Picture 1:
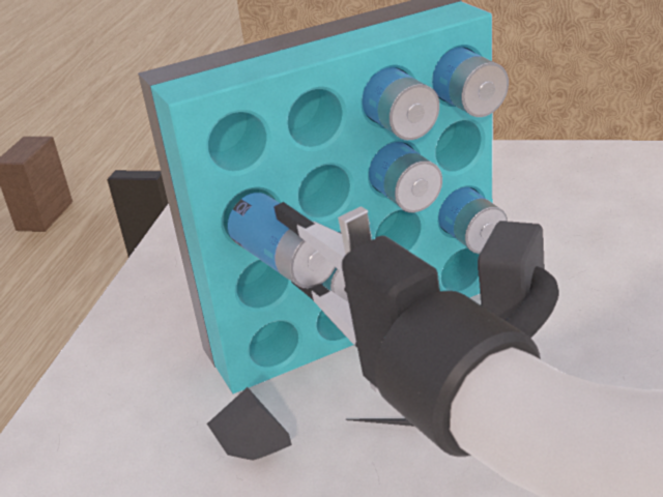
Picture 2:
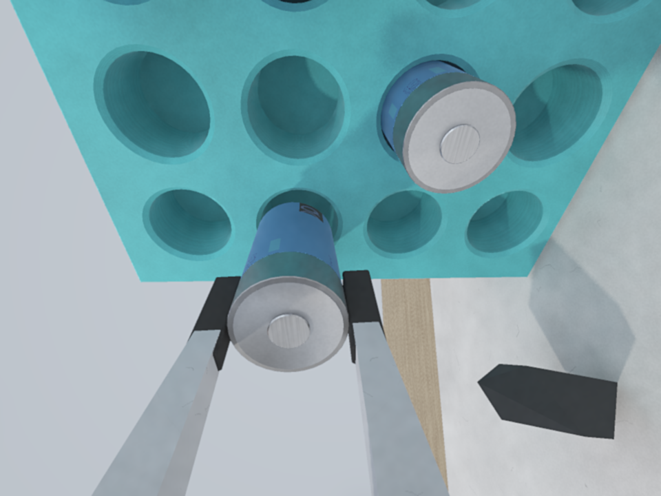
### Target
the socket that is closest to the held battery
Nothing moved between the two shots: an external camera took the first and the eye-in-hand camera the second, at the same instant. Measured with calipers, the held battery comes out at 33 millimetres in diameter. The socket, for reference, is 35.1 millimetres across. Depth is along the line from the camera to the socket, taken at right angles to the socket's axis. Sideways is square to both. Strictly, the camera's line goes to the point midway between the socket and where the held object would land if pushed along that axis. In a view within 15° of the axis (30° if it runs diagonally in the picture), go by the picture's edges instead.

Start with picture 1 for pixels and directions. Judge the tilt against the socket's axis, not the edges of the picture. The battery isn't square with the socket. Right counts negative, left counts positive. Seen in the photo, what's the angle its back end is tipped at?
-10°
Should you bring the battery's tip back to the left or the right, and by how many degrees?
The right, 10°
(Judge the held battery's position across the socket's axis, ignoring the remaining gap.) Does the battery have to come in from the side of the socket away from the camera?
No
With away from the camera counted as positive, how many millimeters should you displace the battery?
3 mm
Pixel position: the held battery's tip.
(251, 219)
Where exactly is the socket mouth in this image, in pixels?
(252, 217)
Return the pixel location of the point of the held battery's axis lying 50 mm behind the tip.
(303, 252)
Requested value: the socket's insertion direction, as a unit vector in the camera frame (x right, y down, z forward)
[-0.45, -0.44, 0.78]
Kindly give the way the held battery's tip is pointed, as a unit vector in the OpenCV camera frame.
[-0.62, -0.38, 0.69]
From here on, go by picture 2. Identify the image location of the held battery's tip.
(294, 237)
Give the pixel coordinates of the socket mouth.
(299, 226)
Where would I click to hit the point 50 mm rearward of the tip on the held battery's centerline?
(290, 305)
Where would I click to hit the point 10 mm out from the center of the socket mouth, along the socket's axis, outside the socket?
(299, 239)
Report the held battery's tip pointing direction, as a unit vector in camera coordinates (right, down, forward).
[-0.07, -0.45, 0.89]
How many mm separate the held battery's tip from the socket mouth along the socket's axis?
5 mm
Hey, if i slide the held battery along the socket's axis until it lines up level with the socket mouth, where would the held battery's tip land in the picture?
(295, 231)
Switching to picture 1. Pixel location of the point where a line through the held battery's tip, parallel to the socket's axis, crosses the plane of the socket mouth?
(248, 215)
